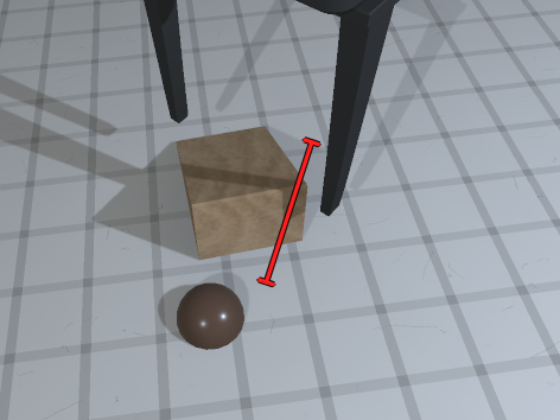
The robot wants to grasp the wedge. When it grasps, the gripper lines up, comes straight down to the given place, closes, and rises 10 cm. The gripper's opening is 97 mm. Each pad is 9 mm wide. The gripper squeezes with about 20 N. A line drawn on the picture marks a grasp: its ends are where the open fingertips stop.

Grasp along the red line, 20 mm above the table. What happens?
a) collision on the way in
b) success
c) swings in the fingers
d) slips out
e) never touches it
d
